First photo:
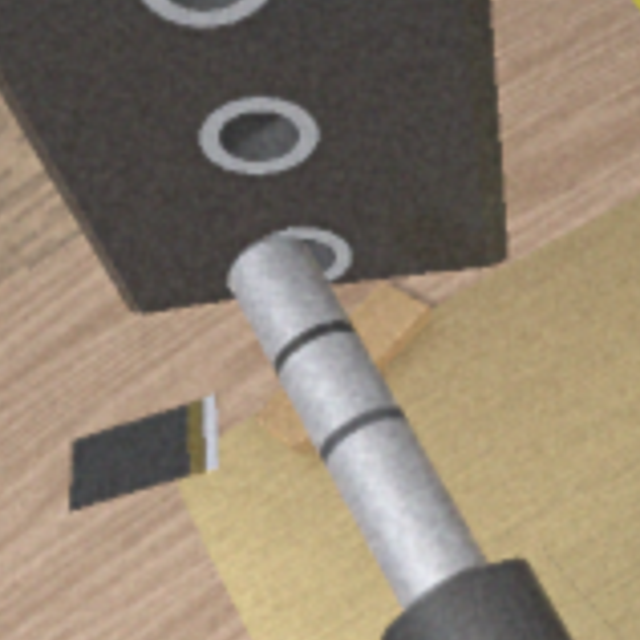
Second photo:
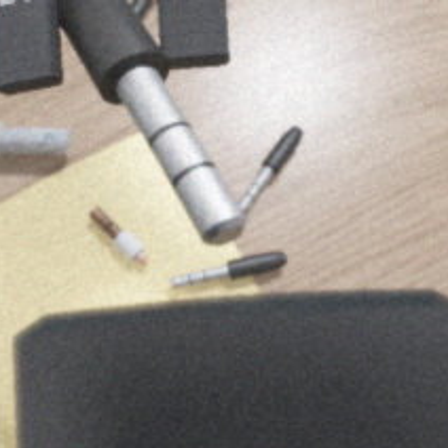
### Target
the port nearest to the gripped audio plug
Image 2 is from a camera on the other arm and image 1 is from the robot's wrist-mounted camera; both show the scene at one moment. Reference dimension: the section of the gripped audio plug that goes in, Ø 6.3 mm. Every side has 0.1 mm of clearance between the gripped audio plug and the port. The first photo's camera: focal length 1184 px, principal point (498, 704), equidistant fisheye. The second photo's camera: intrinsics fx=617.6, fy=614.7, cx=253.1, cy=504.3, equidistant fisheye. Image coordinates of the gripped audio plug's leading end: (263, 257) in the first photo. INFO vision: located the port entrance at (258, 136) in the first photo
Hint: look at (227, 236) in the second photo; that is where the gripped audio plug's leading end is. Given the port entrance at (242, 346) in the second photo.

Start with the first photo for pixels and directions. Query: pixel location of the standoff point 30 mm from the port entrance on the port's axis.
(259, 466)
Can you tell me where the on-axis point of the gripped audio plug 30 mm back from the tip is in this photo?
(455, 603)
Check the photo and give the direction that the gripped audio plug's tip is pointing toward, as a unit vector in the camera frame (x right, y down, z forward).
[-0.48, -0.87, 0.16]
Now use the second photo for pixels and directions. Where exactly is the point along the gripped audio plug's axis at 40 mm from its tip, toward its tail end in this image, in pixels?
(110, 39)
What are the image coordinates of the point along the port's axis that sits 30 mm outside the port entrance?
(228, 135)
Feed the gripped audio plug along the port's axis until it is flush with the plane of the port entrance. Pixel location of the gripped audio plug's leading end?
(234, 343)
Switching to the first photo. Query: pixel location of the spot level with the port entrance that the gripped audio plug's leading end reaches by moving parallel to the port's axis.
(264, 118)
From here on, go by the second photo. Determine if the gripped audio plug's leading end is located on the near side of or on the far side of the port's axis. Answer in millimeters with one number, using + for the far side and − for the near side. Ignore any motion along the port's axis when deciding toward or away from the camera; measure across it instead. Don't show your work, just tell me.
-2.1
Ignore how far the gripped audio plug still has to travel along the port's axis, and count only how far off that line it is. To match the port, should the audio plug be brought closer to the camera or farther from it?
Farther
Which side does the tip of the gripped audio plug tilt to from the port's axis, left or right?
right
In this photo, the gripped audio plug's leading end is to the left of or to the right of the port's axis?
left
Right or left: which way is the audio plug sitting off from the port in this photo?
left
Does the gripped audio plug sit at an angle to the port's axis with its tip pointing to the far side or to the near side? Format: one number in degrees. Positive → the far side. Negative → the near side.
-4
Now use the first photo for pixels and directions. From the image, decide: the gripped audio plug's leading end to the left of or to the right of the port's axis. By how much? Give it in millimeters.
right, 0.4 mm
